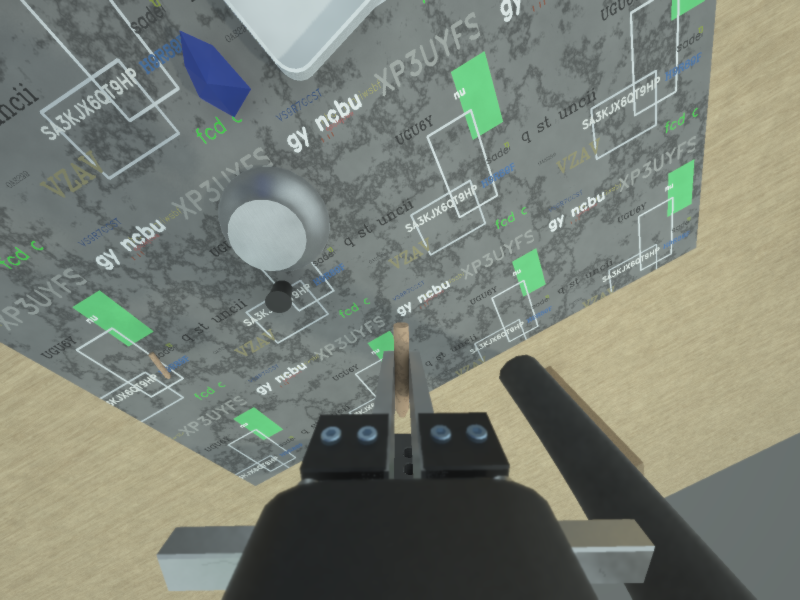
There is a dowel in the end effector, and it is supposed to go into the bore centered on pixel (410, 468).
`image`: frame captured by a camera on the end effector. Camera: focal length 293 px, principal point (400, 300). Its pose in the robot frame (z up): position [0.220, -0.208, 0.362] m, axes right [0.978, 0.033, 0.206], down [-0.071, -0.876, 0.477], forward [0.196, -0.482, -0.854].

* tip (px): (402, 415)
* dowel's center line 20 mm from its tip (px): (401, 376)
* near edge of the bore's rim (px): (410, 474)
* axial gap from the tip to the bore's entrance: 29.8 mm
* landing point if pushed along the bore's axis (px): (402, 467)
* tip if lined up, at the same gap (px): (410, 416)
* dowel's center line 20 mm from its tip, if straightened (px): (401, 376)

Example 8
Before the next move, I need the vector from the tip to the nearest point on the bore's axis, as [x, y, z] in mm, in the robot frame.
[3.3, 0.3, 1.3]

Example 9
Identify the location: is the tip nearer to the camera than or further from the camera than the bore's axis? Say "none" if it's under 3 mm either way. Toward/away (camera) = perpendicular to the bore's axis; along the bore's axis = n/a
none

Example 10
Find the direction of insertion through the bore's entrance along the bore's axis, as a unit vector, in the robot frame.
[0.00, -0.98, 0.22]

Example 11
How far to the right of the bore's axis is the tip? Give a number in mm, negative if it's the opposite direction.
-3.6

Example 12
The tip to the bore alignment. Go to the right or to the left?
right

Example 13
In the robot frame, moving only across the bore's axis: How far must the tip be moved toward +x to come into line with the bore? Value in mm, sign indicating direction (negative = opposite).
3.3
